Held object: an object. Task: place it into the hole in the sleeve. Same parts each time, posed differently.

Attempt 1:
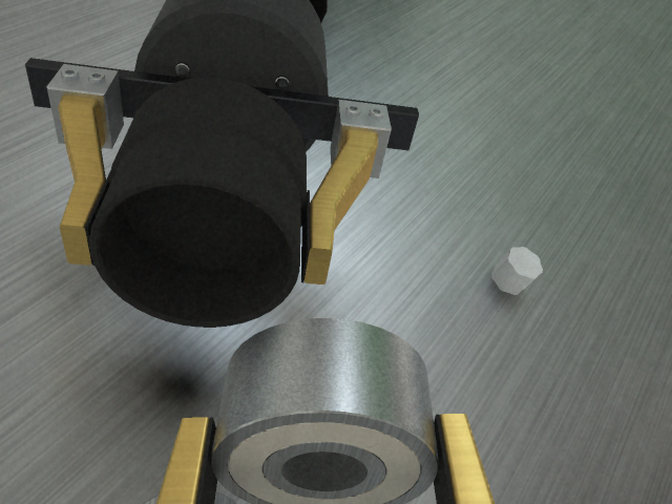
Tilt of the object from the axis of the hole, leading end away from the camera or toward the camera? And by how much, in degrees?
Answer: Toward, 1°

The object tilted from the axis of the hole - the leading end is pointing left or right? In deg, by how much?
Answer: Right, 3°
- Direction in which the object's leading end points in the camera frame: [0.02, -0.68, 0.73]

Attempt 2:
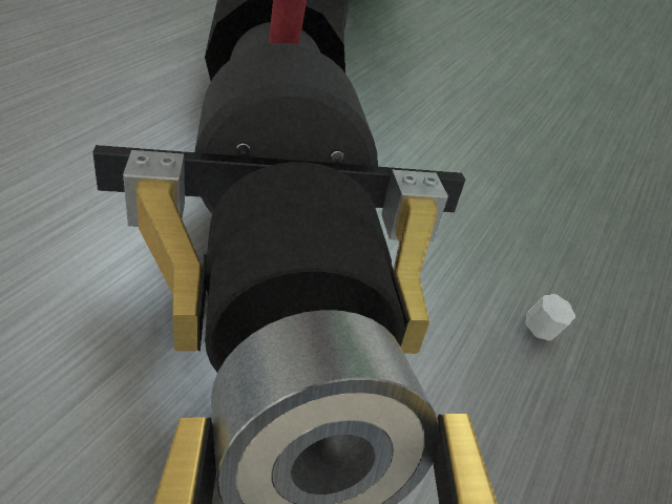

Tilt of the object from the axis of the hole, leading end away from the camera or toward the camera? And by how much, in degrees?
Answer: Away, 7°

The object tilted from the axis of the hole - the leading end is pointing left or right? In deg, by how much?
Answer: Left, 8°
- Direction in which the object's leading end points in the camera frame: [-0.24, -0.50, 0.83]

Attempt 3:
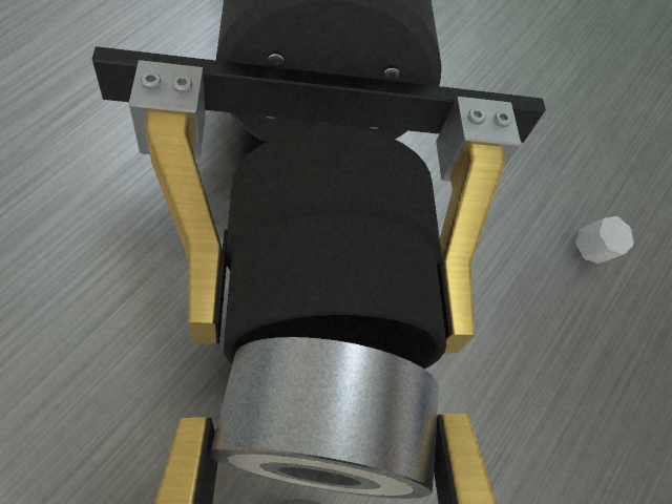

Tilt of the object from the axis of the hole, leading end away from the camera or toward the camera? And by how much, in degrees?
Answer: 0°

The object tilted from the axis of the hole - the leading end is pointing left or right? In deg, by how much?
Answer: Right, 10°
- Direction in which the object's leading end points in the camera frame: [0.15, -0.86, 0.49]

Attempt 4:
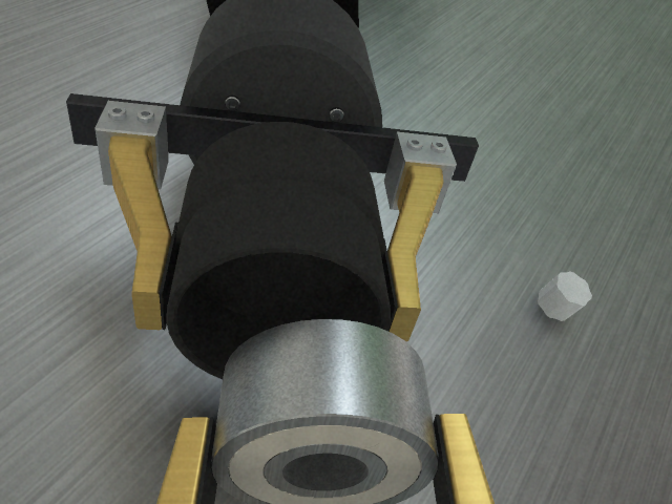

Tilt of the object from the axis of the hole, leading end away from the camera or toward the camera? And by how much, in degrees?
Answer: Toward, 1°

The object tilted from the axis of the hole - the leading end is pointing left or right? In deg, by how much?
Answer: Right, 2°
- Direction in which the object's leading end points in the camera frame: [-0.02, -0.70, 0.72]

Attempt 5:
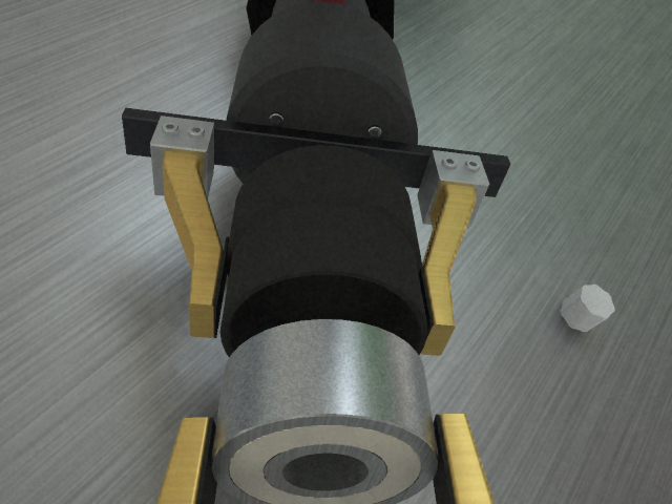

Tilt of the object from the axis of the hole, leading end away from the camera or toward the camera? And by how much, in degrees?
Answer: 0°

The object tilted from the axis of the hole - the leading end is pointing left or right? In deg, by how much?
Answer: 0°
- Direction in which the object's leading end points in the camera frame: [-0.02, -0.70, 0.72]

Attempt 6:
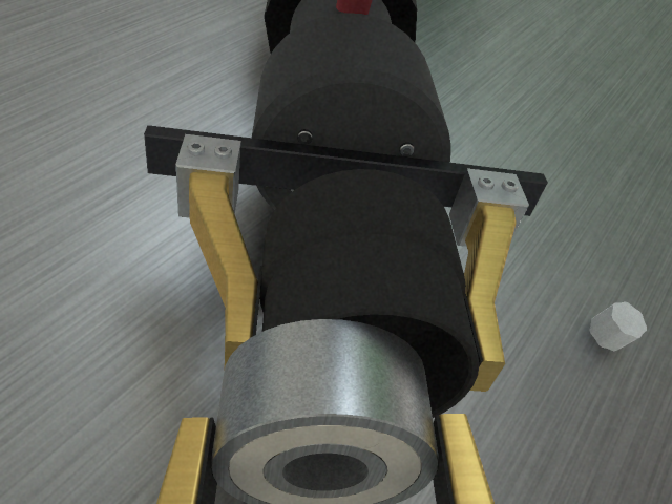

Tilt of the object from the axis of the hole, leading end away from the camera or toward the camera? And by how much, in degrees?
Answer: 0°

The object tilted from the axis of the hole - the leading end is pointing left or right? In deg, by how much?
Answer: 0°
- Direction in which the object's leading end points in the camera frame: [-0.02, -0.70, 0.72]

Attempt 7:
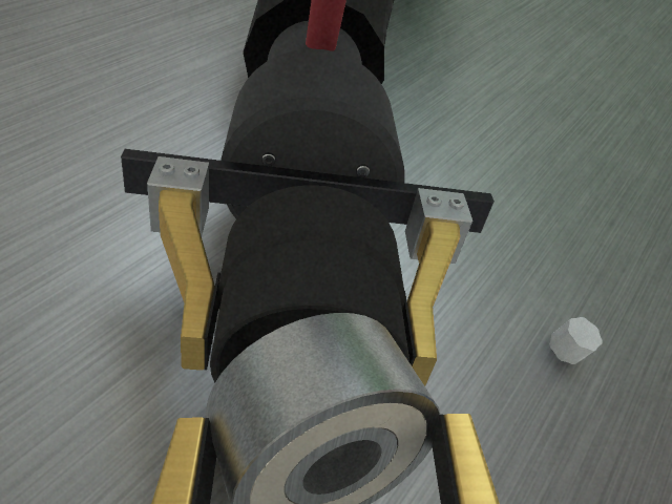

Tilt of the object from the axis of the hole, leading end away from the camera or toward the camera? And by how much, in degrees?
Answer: Away, 2°

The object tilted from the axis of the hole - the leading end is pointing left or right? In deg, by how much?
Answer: Left, 22°
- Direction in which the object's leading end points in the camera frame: [-0.39, -0.59, 0.70]

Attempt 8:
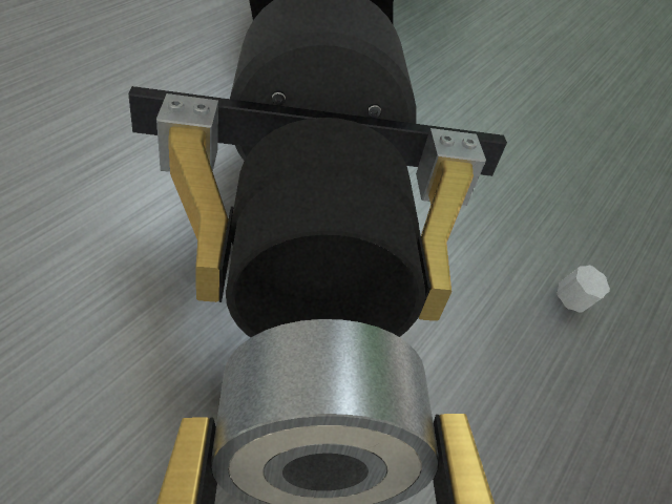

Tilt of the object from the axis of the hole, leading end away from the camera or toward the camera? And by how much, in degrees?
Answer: 0°

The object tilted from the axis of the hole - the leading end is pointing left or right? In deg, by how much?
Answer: 0°
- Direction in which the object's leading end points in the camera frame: [-0.02, -0.70, 0.72]
